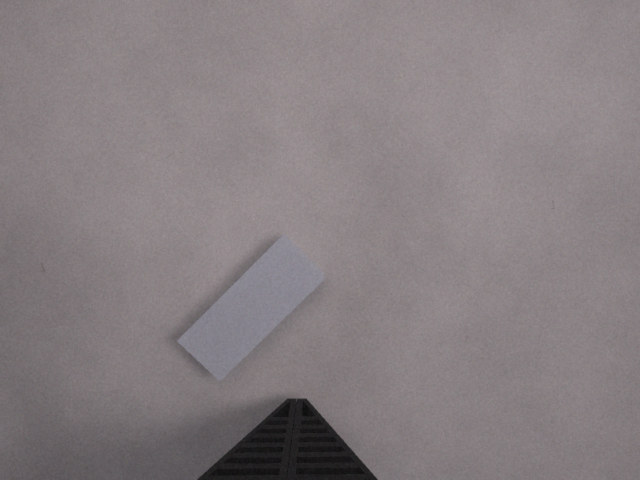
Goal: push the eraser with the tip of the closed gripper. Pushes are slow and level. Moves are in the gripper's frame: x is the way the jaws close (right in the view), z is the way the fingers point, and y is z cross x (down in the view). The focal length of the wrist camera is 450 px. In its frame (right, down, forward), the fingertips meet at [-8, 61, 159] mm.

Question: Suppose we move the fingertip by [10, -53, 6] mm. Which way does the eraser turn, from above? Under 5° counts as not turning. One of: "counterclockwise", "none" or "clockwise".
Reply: counterclockwise
